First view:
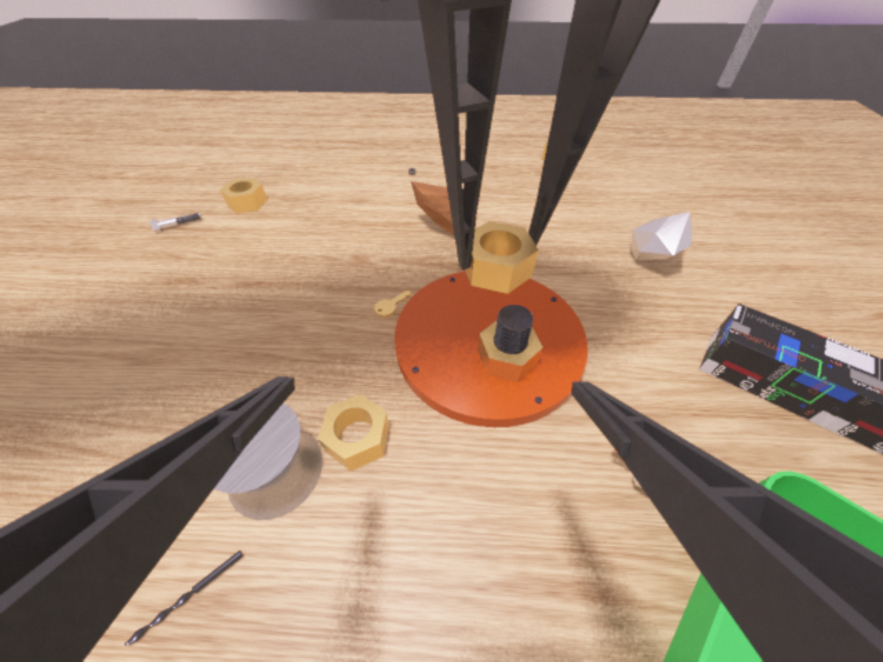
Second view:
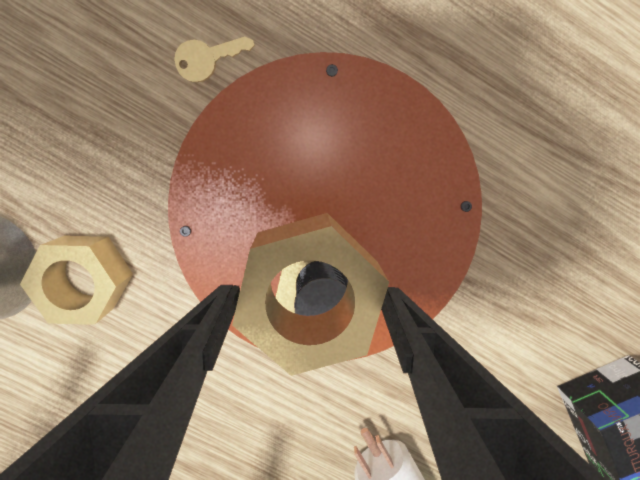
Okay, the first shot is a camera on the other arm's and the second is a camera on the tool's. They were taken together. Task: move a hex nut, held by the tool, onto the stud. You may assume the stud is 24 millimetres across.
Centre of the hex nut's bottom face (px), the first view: (496, 269)
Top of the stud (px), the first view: (515, 316)
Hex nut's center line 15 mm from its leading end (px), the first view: (499, 250)
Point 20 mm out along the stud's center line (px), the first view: (520, 294)
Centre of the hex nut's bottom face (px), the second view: (309, 279)
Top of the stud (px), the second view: (324, 307)
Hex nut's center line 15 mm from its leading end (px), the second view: (310, 296)
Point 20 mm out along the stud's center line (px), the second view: (326, 329)
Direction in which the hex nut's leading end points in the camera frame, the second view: [-0.03, -0.21, 0.98]
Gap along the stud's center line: 26.7 mm
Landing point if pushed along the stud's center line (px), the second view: (309, 257)
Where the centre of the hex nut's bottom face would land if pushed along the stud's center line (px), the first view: (492, 299)
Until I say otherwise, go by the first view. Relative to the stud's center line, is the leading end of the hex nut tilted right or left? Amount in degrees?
1.3° left
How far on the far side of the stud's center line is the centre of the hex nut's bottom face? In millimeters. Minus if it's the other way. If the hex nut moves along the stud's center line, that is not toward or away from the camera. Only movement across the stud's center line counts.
11.8
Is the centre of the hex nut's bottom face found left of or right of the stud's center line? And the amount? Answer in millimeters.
17.2 mm left
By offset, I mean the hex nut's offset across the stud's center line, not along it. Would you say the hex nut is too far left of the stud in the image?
Yes
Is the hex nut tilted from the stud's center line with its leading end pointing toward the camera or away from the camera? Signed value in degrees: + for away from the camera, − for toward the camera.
-0.4
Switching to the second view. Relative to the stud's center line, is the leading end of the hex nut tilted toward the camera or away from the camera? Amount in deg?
0.6° toward
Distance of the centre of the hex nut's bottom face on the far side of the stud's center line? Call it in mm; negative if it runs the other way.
-20.2
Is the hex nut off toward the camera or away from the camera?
toward the camera
